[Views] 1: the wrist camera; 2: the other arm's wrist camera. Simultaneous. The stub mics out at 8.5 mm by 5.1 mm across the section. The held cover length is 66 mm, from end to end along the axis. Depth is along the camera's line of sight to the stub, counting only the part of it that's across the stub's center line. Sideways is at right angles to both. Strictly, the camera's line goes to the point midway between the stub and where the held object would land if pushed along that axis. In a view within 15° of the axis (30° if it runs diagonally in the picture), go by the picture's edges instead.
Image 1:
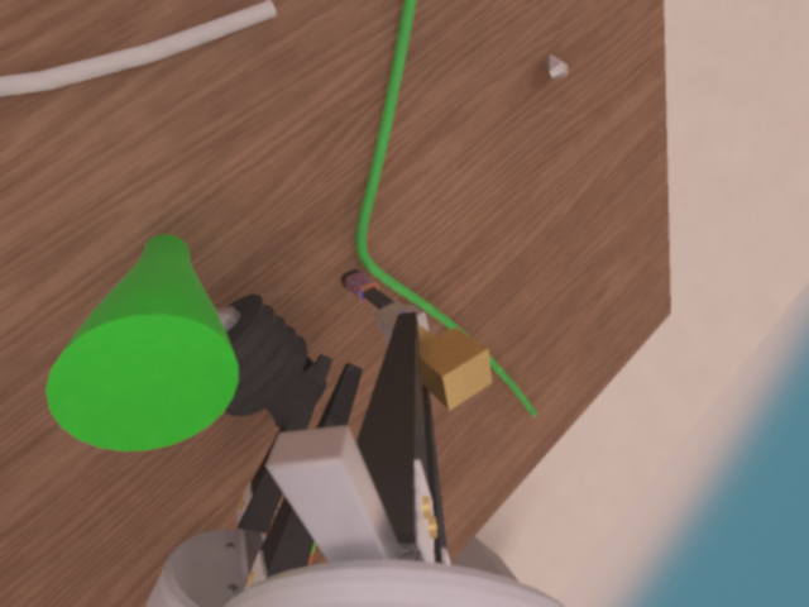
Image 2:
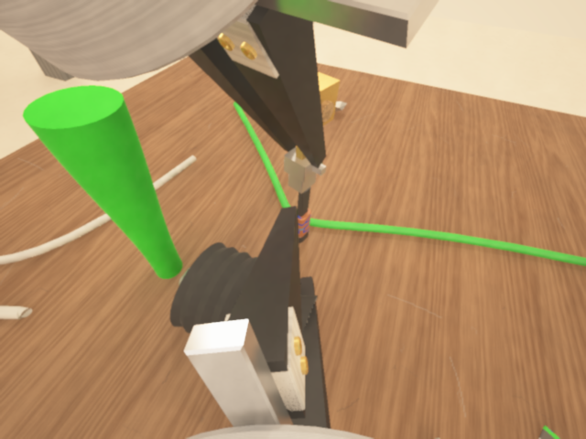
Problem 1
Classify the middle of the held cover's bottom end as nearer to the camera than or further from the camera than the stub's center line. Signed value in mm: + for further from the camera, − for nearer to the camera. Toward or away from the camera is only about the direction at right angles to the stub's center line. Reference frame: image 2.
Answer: -3

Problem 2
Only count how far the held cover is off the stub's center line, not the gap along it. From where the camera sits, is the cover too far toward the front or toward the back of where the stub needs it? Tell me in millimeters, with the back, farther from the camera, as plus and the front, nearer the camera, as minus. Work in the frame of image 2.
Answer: -3 mm

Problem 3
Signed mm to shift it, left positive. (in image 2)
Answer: -2 mm

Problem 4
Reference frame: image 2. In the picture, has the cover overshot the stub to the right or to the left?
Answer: It has overshot to the left.

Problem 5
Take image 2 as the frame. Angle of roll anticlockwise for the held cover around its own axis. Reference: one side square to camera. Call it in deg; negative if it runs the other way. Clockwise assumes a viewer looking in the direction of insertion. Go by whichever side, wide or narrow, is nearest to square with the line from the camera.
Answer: -35

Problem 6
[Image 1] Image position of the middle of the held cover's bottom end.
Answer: (388, 315)

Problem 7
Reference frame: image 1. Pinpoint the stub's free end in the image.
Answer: (389, 307)

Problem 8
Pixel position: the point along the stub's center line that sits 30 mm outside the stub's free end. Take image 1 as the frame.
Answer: (418, 329)

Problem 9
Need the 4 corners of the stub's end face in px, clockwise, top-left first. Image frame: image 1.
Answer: (381, 306), (394, 300), (396, 307), (383, 314)

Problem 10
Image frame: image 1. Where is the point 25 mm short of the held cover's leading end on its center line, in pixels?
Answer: (413, 335)

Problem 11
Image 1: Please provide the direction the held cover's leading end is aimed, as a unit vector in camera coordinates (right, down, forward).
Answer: [-0.51, -0.34, 0.79]

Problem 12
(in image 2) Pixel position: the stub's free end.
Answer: (304, 188)

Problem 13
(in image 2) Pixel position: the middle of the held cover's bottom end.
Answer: (301, 183)

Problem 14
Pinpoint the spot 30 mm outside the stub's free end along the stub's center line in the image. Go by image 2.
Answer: (308, 152)

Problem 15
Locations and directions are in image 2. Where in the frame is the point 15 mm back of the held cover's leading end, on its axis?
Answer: (303, 165)

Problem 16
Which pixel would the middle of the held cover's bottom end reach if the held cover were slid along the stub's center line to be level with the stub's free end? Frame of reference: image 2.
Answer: (301, 191)

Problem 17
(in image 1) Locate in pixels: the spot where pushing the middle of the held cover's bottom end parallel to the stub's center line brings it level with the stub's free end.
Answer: (382, 310)
